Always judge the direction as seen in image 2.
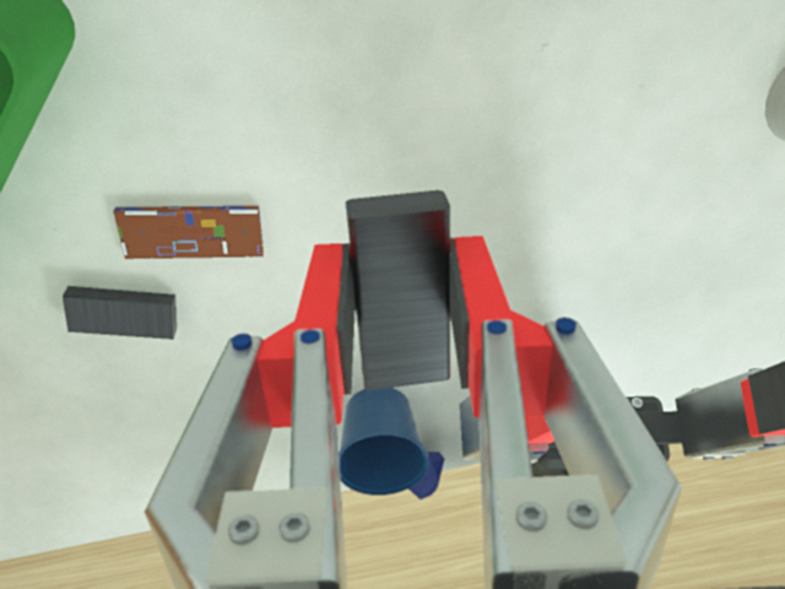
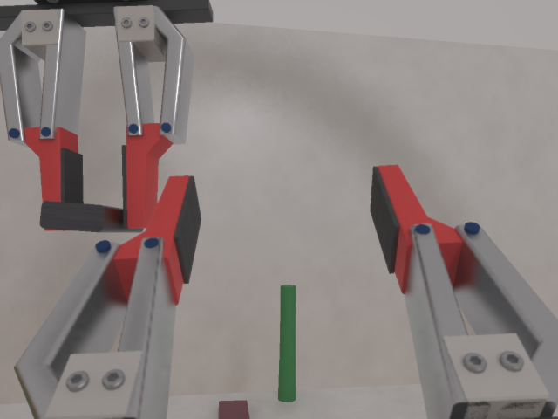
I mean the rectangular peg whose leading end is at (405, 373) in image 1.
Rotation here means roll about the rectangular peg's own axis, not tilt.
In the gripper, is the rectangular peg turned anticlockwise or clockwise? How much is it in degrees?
clockwise, 6 degrees
